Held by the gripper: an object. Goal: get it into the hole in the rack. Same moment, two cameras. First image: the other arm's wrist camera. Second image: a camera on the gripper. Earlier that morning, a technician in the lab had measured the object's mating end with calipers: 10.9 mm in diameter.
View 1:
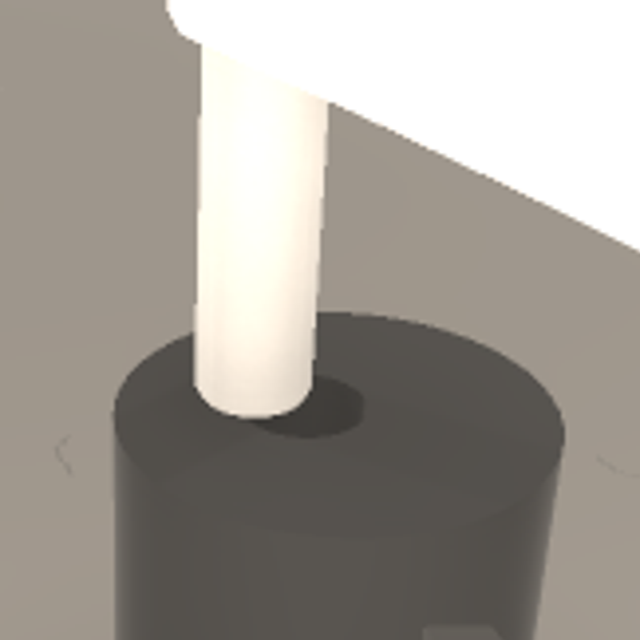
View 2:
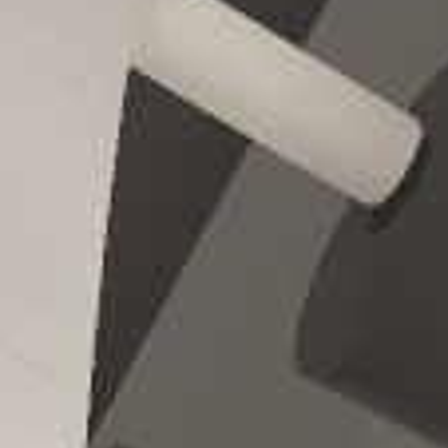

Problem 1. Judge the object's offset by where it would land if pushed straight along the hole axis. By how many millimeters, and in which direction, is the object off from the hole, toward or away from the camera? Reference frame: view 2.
4.9 mm away from the camera
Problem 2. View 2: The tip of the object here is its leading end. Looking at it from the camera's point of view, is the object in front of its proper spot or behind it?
behind
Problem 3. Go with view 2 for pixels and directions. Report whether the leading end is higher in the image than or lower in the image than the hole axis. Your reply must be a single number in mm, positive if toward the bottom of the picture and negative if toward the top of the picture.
-1.9
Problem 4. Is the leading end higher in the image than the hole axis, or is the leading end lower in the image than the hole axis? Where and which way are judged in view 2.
Higher
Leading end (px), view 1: (252,390)
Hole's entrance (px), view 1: (303,405)
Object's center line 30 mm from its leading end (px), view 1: (265,81)
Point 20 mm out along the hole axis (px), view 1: (315,204)
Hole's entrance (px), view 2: (398,186)
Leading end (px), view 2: (397,165)
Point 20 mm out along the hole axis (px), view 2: (236,91)
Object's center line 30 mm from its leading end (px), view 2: (160,24)
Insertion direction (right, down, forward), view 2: [0.84, 0.52, 0.12]
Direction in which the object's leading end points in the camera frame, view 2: [0.84, 0.52, 0.12]
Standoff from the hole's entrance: 0.1 mm
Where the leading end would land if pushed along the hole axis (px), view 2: (398,166)
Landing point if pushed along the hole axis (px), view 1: (252,392)
